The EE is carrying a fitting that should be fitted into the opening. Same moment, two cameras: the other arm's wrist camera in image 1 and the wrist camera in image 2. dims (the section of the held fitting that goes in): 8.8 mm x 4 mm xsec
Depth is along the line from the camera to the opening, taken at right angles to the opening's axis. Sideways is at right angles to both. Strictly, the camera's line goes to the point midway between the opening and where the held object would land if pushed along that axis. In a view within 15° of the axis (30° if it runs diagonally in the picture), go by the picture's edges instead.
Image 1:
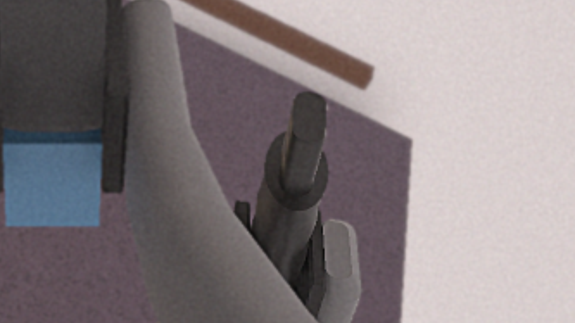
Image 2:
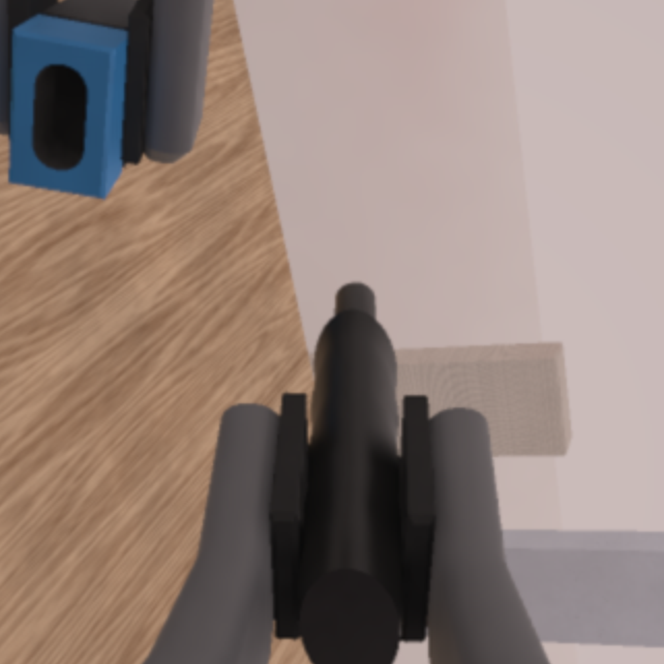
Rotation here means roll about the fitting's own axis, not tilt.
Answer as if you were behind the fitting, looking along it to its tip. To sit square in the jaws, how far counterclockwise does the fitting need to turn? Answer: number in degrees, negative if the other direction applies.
-4
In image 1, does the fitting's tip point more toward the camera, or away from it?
toward
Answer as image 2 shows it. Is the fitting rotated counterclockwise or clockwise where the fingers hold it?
counterclockwise
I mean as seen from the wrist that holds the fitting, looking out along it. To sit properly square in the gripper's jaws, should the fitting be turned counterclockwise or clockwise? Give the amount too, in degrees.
clockwise, 4°
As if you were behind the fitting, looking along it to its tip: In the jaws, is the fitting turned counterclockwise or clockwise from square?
counterclockwise
